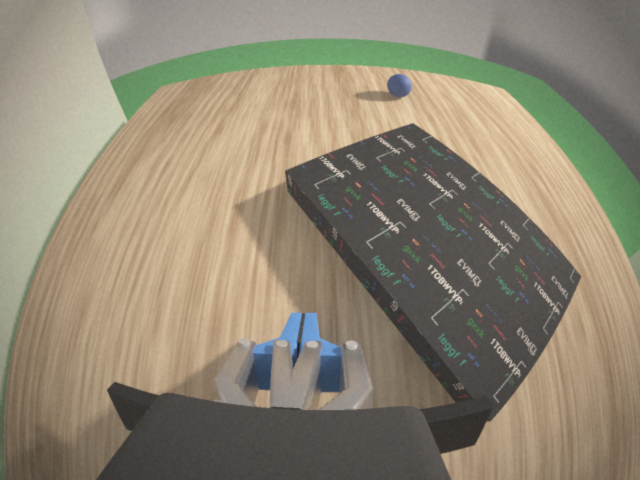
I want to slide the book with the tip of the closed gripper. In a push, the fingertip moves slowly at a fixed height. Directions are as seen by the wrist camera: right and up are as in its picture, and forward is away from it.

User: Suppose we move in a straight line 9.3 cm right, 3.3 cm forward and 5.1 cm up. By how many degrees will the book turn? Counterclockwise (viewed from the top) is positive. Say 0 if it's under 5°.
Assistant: 0
